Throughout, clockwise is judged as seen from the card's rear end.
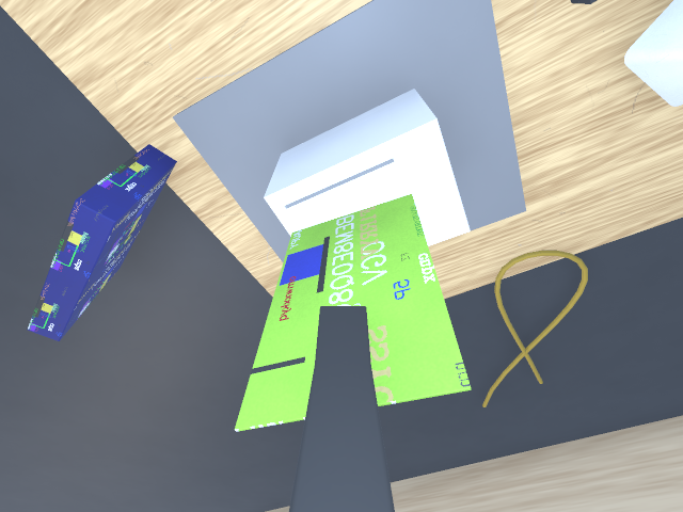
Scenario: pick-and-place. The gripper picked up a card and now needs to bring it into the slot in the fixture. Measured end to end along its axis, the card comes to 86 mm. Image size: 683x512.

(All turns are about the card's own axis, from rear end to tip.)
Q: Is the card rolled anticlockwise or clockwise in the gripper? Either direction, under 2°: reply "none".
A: anticlockwise

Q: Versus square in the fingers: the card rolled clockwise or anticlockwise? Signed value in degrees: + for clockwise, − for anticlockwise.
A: -21.2

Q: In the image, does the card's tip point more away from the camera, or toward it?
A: away
